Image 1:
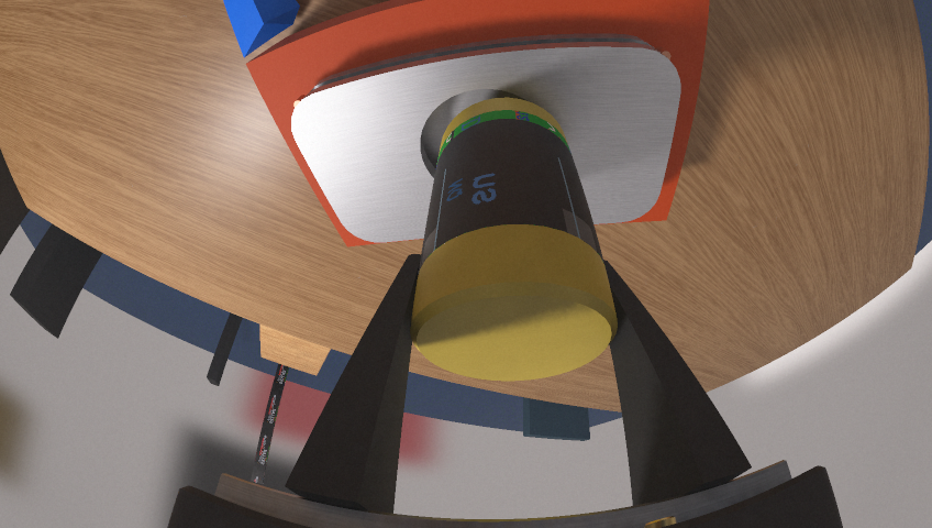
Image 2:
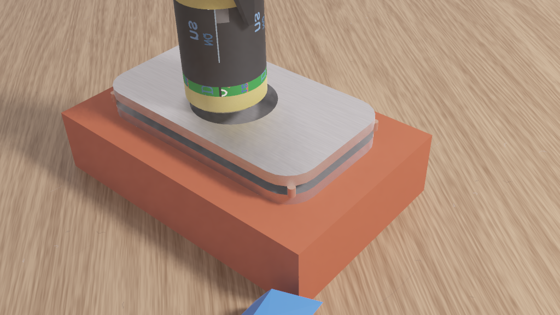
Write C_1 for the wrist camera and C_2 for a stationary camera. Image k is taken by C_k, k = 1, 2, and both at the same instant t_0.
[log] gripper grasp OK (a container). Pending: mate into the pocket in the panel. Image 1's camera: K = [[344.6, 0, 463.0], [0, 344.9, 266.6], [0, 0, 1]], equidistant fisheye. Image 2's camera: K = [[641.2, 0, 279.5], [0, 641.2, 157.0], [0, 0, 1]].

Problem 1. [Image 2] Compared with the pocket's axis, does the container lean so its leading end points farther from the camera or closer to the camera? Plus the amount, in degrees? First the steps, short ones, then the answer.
If it were straight, the container would be seen about 58° from end-on
It's seen about 59° from end-on
Its back end leans 59 - 58 = 1° farther from the camera, so its leading end points closer to the camera
Answer: Closer, 1°

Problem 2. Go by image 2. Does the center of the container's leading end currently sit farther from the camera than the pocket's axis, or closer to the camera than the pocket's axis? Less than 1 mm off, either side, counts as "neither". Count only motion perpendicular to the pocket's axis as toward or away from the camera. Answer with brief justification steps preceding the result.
Image 2: leading end at (226, 92), pocket at (234, 99)
Image 1: leading end at (503, 152), pocket at (486, 150)
Let g be the gap along the axis, d the offset away from image 2's camera, and s the offset to the right in image 2
s ≈ -4.6 mm
In image 2 it looks 5.3 mm out along the axis: 0.85 g + 0.53 d = 5.3
In image 1 it looks 7.7 mm across the axis (right is positive): 0.81 d - 0.58 s = 7.7
Solving: g = 2.4 mm, d = 6.2 mm
Answer: Farther

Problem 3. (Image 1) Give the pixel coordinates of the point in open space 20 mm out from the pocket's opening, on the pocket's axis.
(486, 176)

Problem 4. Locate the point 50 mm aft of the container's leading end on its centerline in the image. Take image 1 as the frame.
(509, 234)

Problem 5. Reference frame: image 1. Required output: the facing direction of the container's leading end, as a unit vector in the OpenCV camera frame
[0.05, -0.79, 0.62]

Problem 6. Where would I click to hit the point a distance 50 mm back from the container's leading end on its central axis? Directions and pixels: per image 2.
(220, 24)

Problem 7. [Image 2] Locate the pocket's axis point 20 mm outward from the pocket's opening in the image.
(232, 73)

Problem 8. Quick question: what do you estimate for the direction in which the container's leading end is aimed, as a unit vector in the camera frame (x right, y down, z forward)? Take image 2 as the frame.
[0.02, 0.79, 0.61]

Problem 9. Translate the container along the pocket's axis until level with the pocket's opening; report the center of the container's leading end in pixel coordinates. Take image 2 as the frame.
(226, 95)

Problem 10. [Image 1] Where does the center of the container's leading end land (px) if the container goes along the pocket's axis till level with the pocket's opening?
(503, 150)
